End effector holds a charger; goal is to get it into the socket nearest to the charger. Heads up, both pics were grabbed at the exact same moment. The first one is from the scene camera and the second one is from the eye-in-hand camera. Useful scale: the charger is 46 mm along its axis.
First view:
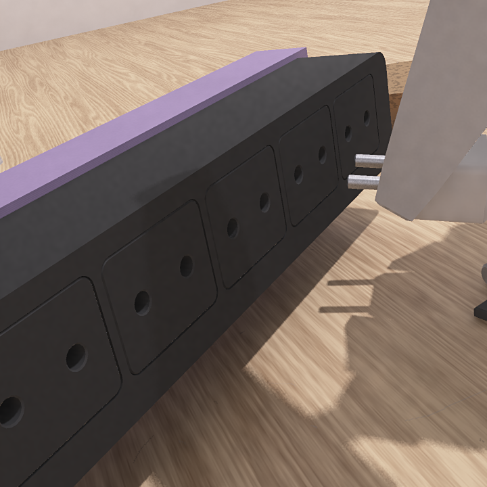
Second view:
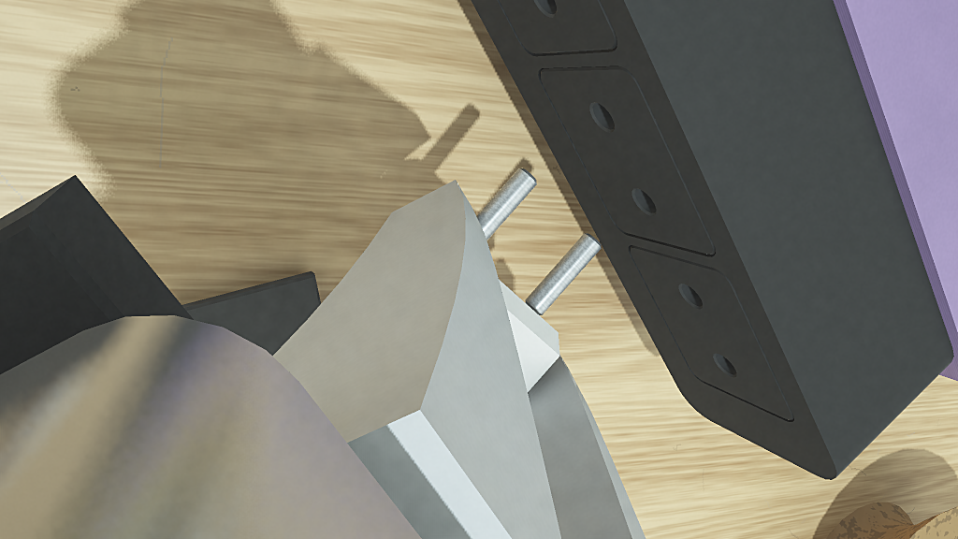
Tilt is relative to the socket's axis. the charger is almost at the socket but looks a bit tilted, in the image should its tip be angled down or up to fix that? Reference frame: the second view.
its tip should be angled down.
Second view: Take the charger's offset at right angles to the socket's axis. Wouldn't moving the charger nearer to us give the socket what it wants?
Yes
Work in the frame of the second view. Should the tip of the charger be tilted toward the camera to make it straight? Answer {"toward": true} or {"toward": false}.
{"toward": false}
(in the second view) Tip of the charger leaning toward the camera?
Yes
